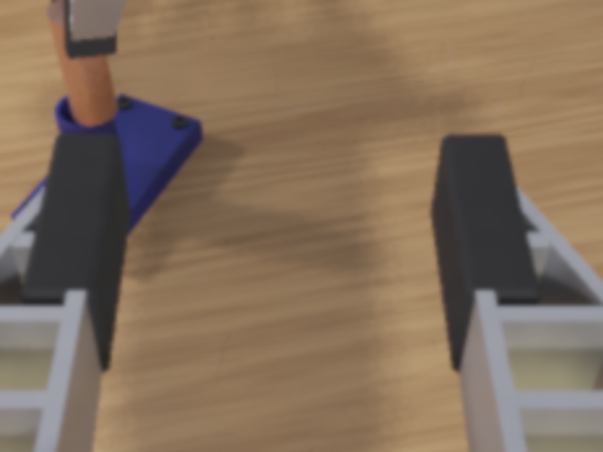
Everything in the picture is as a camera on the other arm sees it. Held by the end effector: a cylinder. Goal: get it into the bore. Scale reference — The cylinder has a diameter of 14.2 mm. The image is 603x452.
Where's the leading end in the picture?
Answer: [95, 109]
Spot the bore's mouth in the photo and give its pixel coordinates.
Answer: [82, 107]
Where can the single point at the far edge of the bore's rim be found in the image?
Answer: [79, 92]
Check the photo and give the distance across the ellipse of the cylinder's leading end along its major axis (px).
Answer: 46 px
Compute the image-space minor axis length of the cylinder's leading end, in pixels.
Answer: 30 px
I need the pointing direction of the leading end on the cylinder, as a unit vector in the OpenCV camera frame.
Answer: [0.05, 0.73, 0.68]
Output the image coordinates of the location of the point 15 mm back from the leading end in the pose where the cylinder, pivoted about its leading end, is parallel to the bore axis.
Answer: [87, 73]
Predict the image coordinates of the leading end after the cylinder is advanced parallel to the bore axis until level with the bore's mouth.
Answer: [95, 113]
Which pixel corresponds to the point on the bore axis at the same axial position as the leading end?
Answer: [82, 103]
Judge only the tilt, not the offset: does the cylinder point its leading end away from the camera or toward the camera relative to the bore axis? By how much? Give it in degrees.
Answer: 0 deg
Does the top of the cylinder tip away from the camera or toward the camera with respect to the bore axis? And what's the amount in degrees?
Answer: 0 deg
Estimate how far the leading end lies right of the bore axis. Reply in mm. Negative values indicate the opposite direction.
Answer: 3.6
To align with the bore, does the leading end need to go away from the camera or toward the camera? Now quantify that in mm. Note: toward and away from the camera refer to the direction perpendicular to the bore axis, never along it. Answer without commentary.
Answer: away, 3.9 mm
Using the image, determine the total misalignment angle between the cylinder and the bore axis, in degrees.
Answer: 2 deg
